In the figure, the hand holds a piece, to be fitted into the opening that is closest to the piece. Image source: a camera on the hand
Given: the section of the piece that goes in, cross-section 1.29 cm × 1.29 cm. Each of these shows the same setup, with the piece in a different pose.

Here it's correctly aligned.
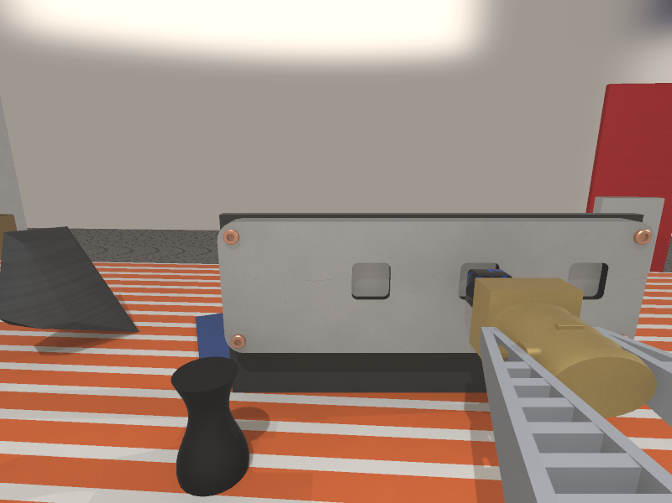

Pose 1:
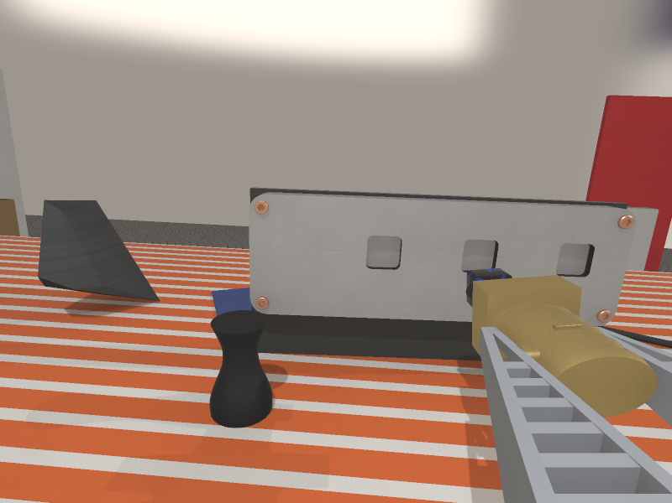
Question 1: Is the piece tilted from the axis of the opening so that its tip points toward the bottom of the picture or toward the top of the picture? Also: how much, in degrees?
0.0°
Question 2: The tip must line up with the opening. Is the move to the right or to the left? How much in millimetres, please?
7 mm right
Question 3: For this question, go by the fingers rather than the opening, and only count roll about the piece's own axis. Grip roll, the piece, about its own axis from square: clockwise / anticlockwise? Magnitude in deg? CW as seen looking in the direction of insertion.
4.2° anticlockwise
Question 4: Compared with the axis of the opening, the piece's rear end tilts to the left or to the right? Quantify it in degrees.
0.0°
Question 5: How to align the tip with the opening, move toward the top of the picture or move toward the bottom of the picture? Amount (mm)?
5 mm up
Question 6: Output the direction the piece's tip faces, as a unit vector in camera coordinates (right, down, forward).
[0.00, -0.24, 0.97]

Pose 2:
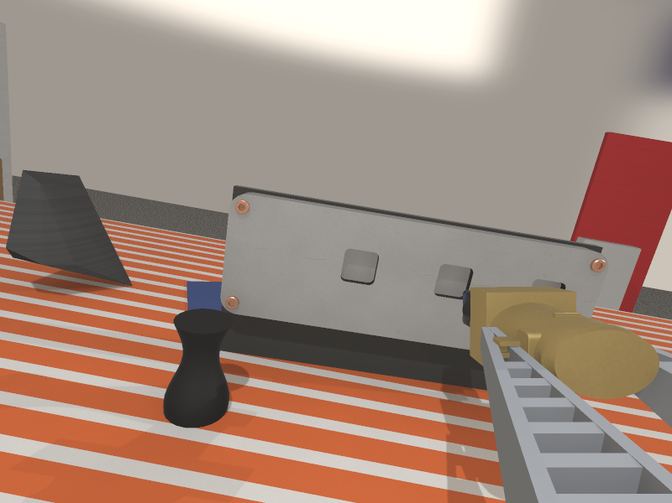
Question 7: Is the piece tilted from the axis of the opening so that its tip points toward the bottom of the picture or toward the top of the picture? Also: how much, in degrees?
11.9° down
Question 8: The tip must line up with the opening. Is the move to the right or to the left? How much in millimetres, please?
3 mm left
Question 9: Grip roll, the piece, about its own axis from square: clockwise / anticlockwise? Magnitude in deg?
0.1° anticlockwise
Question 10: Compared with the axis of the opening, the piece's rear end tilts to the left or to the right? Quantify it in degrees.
1.2° right
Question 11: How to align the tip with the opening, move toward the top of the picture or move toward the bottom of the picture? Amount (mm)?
2 mm up
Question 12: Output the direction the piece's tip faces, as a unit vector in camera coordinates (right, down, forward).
[-0.02, -0.03, 1.00]
